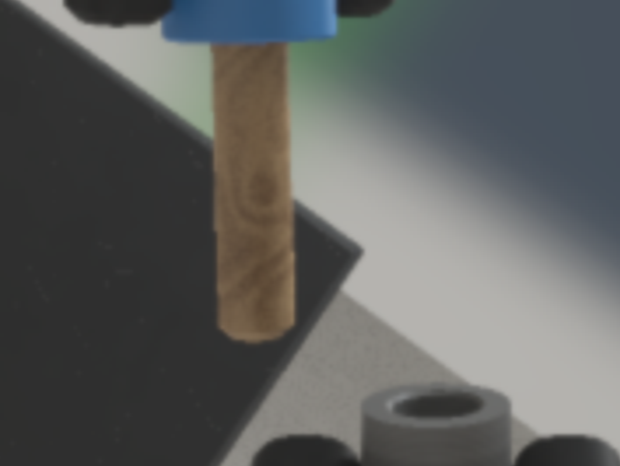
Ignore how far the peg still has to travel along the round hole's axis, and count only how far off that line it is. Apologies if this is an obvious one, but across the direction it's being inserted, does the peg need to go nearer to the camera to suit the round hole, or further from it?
nearer
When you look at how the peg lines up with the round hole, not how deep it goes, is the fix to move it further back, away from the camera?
No
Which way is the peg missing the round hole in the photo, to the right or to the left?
It's missing it to the left.
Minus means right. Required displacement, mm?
-20.7 mm
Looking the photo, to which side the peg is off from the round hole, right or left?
Left
